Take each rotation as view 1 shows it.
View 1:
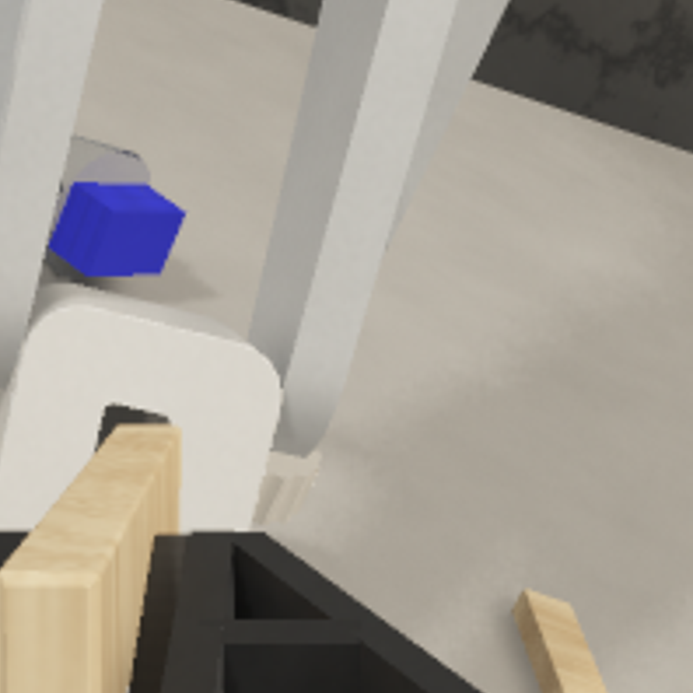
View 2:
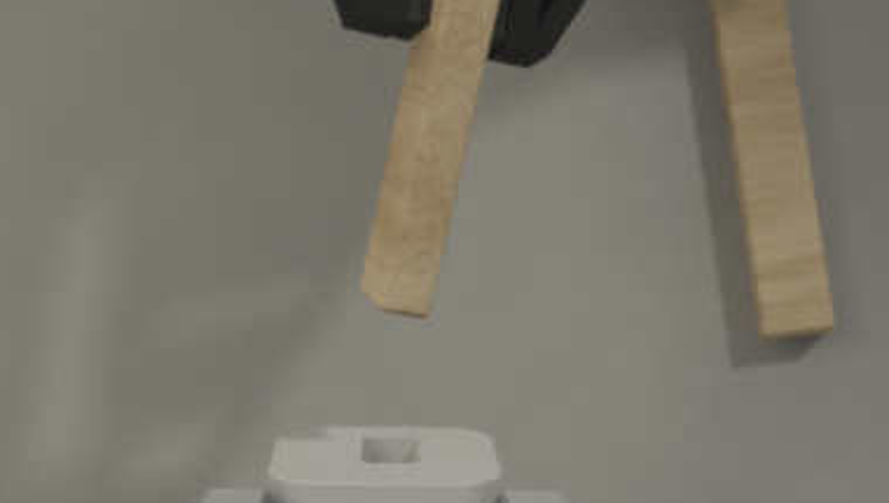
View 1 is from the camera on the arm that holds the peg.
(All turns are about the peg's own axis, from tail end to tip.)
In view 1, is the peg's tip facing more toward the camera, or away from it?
away
